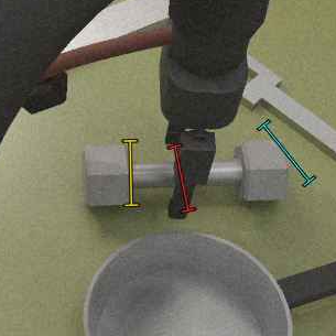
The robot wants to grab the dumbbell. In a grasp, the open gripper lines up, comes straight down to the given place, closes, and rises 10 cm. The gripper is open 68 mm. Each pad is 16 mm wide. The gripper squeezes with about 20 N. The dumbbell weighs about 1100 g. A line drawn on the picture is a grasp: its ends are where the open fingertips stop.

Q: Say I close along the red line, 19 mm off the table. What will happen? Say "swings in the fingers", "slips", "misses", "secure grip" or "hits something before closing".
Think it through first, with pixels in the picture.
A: Open fingertips: [174, 146] and [188, 210]
Way in: clear.
The fingers overlap it by 19 mm from their tips.
Width at the pads: 24 mm
Once gripped, the pads press on it head-on.
Weight: about 1100 g
Center of mass: [182, 173], 0 mm horizontally from the middle of where it's gripped
The pads can hold that.
Answer: secure grip
